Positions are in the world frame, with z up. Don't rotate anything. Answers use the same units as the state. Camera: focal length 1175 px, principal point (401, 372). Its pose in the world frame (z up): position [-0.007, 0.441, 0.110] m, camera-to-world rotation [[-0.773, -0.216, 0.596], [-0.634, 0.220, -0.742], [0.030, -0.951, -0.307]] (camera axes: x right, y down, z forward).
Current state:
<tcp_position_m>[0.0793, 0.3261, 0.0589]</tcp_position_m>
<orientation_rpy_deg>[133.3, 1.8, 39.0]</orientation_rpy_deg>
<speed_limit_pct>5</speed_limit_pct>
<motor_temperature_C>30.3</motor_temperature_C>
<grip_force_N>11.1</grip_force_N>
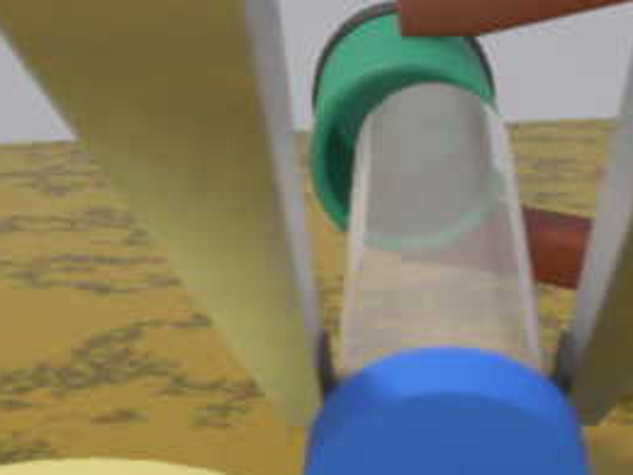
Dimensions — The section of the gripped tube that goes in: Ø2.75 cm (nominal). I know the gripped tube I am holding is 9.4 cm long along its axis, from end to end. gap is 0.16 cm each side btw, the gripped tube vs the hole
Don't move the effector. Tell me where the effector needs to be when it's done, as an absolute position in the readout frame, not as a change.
[0.0793, 0.3261, 0.0589]
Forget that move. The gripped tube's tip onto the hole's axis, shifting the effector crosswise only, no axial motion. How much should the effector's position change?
[0.0034, 0.0023, -0.0026]
